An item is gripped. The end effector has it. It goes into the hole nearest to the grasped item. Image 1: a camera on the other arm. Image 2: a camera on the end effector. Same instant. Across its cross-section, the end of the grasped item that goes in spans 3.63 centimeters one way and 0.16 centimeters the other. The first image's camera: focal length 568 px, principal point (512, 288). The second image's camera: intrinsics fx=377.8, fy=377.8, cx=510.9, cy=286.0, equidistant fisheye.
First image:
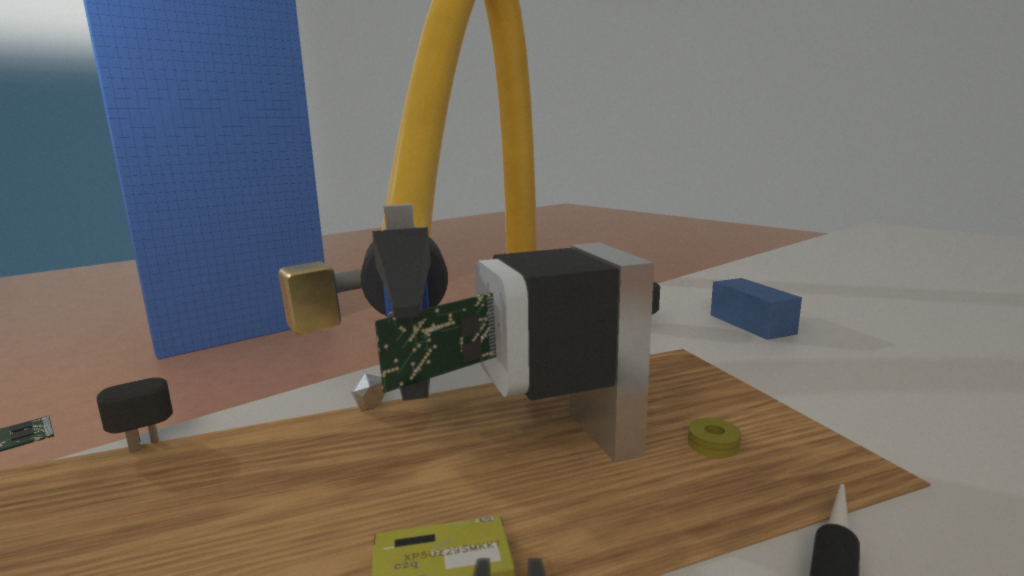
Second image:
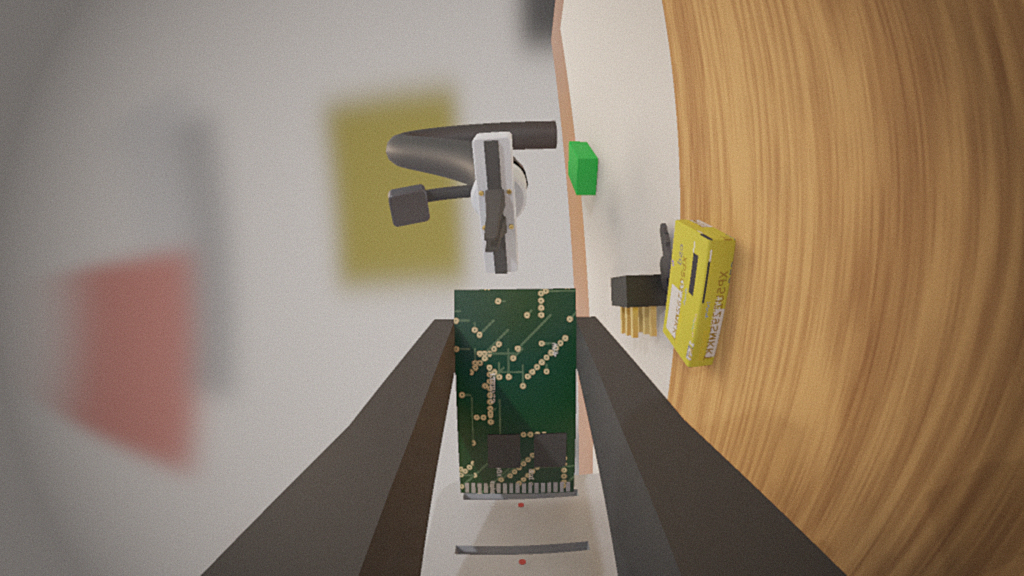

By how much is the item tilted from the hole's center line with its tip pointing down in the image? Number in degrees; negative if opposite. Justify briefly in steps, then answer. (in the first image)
Tip at (494, 325)
50 mm back along its center line: (408, 349)
If it were straight, that would be at (399, 337)
The difference has a component of 12.6 px down in the image
At about 2.03 px/mm, that's 12.6 / 2.03 = 6.2 mm
Its tail end leans asin(6.2 / 50) = 7° that way, so its tip points up in the image
Answer: -7
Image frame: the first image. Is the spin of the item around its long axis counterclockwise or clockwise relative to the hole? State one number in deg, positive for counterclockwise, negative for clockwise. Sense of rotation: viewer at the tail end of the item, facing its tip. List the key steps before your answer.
Across its tip, its midline runs from (492, 292) to (495, 356)
Matched to the hole, that would run from (492, 292) to (495, 356)
So it's rolled about 0°
Answer: 0
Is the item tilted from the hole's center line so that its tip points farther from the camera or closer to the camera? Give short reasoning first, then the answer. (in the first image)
If it were straight, the item would be seen about 74° from end-on
It's seen about 59° from end-on
Its tail end leans 74 - 59 = 15° closer to the camera, so its tip points farther from the camera
Answer: Farther
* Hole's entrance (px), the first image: (501, 327)
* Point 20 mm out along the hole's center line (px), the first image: (465, 332)
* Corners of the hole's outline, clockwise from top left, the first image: (499, 292), (501, 293), (503, 361), (501, 359)
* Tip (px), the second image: (517, 493)
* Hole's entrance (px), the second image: (520, 495)
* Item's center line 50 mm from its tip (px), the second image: (515, 340)
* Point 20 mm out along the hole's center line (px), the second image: (518, 450)
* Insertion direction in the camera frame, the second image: [0.04, 0.97, 0.24]
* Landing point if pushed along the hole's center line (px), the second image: (517, 500)
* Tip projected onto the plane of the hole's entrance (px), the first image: (500, 324)
